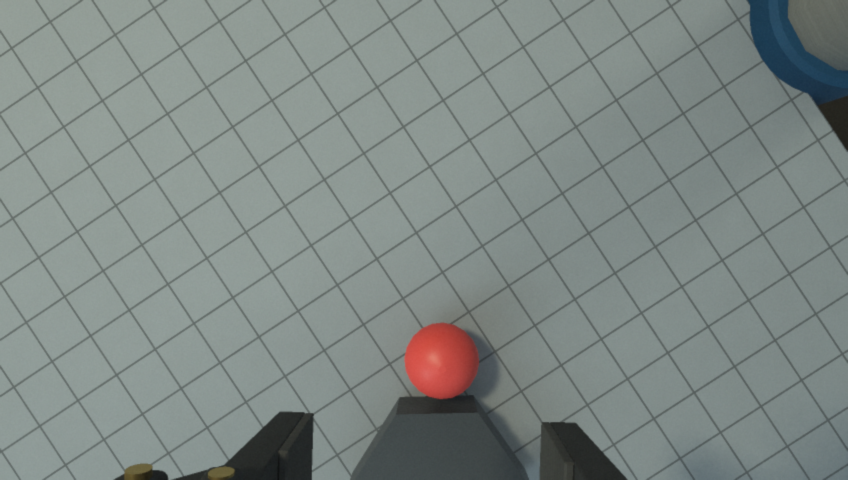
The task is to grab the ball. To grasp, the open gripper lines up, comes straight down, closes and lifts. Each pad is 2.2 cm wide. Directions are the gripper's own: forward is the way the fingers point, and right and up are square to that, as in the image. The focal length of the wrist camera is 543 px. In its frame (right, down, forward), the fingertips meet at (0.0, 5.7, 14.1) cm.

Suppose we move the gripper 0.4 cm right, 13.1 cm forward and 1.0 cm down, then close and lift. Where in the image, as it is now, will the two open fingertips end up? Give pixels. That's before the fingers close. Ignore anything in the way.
(377, 367) and (495, 372)

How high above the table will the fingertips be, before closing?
3.3 cm

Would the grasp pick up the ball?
No.

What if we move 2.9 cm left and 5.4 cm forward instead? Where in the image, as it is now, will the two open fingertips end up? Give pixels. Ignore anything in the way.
(266, 390) and (429, 396)
